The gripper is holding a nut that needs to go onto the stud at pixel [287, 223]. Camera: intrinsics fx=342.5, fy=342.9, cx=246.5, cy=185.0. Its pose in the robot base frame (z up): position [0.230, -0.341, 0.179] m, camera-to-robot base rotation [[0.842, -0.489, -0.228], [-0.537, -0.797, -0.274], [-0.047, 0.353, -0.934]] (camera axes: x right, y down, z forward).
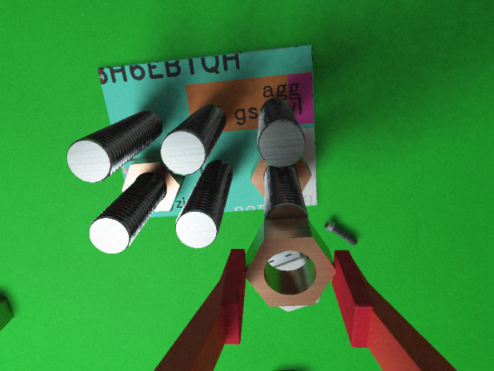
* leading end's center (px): (287, 250)
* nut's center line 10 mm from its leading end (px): (288, 263)
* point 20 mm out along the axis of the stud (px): (290, 247)
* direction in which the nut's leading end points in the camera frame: [0.05, -0.35, 0.93]
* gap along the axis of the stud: 0.0010 m
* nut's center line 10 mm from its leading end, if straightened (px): (288, 263)
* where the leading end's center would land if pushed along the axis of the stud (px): (287, 249)

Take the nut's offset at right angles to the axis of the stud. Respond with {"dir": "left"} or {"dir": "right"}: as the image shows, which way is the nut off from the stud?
{"dir": "left"}

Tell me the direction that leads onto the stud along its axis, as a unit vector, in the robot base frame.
[0.00, 0.00, -1.00]

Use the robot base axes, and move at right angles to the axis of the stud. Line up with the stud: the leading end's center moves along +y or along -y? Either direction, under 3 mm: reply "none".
+y

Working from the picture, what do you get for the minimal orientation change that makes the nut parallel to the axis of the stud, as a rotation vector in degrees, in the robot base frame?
[0, 0, 0]

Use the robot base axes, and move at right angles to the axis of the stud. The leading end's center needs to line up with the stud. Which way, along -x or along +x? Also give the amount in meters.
0.0065 m +x

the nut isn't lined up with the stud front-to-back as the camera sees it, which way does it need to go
forward, toward the camera
